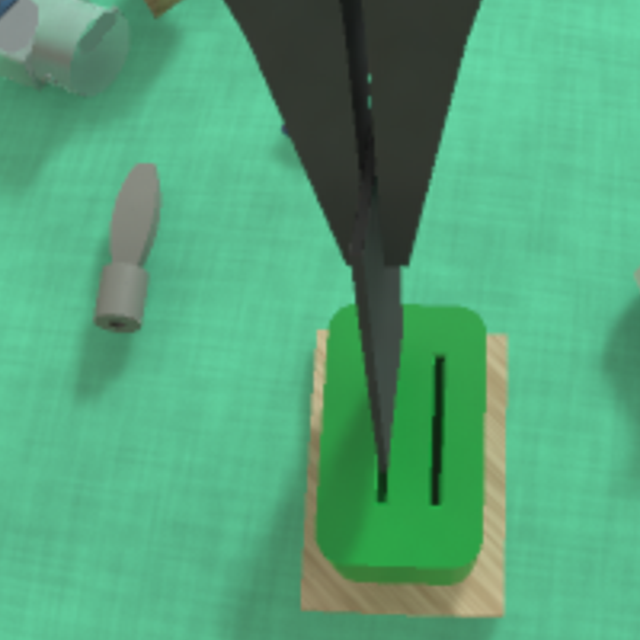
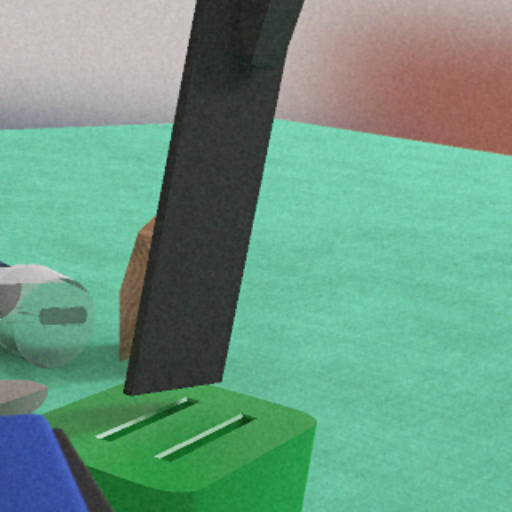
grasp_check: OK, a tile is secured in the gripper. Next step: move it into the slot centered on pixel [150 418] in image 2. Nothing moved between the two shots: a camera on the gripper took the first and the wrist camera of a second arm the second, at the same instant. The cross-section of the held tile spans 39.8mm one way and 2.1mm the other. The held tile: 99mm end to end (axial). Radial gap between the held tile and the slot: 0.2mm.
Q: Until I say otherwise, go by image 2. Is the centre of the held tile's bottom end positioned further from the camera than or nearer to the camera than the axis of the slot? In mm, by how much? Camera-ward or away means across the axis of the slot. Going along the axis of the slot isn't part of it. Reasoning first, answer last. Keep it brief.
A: Image 2: leading end at (174, 388), slot at (150, 418)
Image 1: leading end at (391, 398), slot at (384, 427)
Let g be the gap along the axis, d the offset away from image 2's camera, and s the offset to the right in image 2
s ≈ 4.2 mm
In image 2 it looks 7.3 mm out along the axis: 0.95 g + 0.31 d = 7.3
In image 1 it looks 6.9 mm out along the axis: 0.27 g + 0.93 d + 0.23 s = 6.9
Solving: g = 6.2 mm, d = 4.6 mm
Answer: 4.6 mm further
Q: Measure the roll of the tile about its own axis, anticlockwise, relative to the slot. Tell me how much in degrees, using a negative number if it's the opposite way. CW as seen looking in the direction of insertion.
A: -3
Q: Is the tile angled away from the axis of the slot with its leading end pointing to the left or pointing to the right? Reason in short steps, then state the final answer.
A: Leading end at (174, 388)
50 mm back along its center line: (218, 162)
If it were straight, that would be at (207, 162)
The difference has a component of 11.1 px to the right
At about 4.84 px/mm, that's 11.1 / 4.84 = 2.3 mm
Its rear end leans asin(2.3 / 50) = 3° that way, so its leading end points to the left
Answer: left
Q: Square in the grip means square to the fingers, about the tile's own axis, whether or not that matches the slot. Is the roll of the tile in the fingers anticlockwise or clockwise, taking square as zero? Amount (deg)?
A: 2 degrees clockwise
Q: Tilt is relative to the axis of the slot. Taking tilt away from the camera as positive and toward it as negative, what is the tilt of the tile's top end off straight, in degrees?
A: +6°
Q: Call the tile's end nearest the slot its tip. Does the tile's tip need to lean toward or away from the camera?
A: It needs to lean away from the camera.
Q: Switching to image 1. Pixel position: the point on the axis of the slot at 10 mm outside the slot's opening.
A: (382, 416)
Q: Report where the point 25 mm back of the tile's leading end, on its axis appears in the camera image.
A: (388, 355)
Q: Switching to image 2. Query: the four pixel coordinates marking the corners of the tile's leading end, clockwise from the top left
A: (122, 393), (213, 380), (221, 382), (131, 396)
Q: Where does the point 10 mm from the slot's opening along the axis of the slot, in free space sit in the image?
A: (156, 374)
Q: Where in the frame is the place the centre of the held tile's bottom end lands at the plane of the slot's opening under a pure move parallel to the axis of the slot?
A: (170, 415)
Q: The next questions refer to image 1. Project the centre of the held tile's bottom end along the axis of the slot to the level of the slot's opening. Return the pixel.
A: (392, 406)
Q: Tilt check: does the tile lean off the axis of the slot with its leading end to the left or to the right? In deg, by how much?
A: 1 degree left
